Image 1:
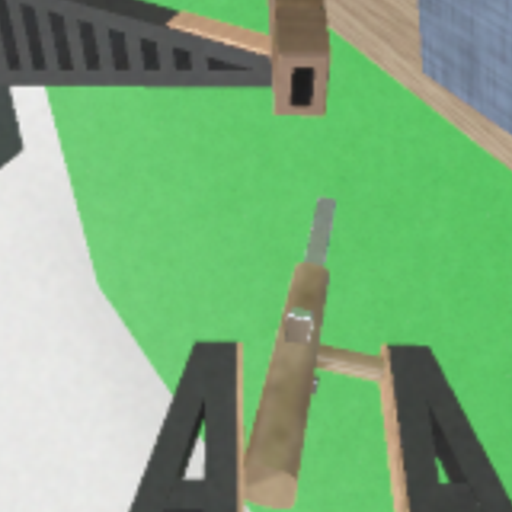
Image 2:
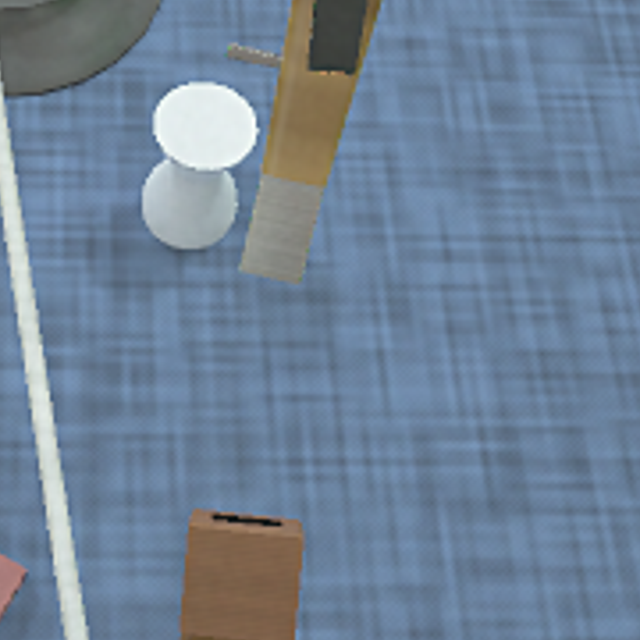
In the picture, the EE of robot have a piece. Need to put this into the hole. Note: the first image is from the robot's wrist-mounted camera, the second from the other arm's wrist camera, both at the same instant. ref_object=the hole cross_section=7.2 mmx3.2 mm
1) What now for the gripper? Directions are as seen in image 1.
Swing the piece's rear end 14° right and 6° toward the camera, pivoting on its tip. Move the piece 1 mm left. Then guide it straight in.

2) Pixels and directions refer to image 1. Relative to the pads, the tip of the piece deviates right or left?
right
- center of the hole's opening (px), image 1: (302, 86)
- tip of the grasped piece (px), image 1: (325, 212)
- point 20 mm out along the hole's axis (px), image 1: (310, 184)
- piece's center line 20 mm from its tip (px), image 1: (296, 349)
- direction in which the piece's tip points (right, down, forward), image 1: [0.24, -0.70, 0.68]
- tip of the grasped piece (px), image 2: (270, 275)
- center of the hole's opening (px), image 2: (246, 520)
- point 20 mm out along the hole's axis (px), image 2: (264, 324)
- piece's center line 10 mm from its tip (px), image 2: (293, 180)
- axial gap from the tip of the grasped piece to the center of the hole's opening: 25 mm
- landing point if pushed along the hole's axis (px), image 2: (248, 517)
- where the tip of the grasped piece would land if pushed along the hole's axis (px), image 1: (313, 88)

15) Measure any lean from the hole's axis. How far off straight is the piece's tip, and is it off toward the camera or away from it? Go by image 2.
13°, away from the camera

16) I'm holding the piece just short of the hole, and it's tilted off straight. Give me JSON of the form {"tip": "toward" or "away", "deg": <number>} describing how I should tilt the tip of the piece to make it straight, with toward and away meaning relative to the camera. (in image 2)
{"tip": "toward", "deg": 13}

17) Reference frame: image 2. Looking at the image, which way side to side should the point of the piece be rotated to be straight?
Right

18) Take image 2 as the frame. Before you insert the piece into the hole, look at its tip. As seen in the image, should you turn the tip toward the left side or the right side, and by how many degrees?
The right side, 8 degrees
